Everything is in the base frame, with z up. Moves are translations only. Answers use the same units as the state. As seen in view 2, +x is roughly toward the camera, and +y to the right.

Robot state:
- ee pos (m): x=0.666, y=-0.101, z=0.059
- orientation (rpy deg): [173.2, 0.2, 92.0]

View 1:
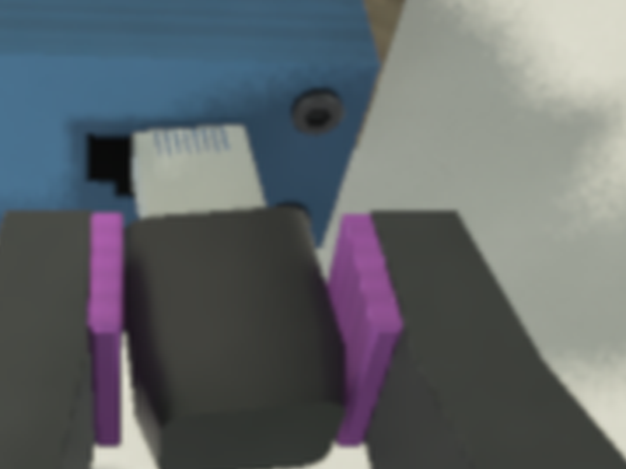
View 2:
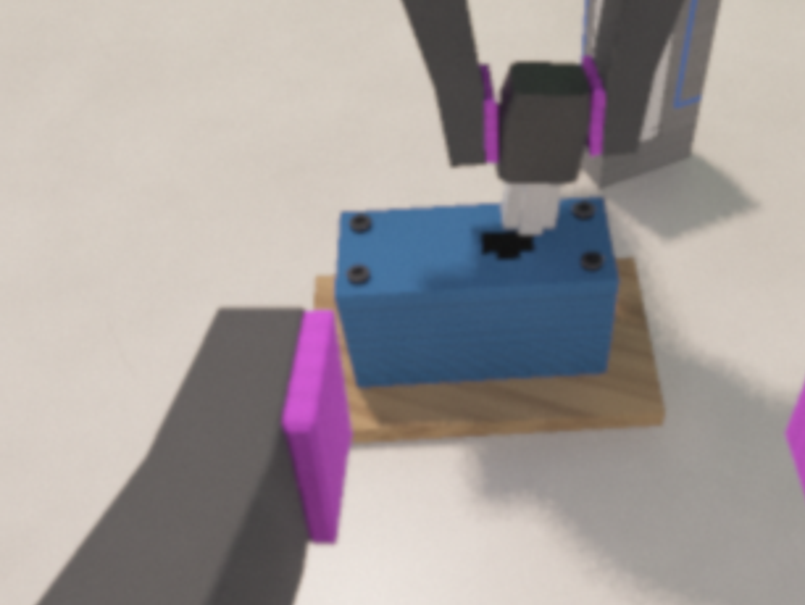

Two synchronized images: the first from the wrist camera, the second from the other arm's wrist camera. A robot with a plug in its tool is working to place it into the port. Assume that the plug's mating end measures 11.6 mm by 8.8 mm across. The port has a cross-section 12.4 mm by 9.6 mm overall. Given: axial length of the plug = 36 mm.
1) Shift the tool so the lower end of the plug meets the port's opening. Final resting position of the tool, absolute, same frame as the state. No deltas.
x=0.670, y=-0.106, z=0.056

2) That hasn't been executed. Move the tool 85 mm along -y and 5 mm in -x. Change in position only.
x=-0.005, y=-0.085, z=0.000
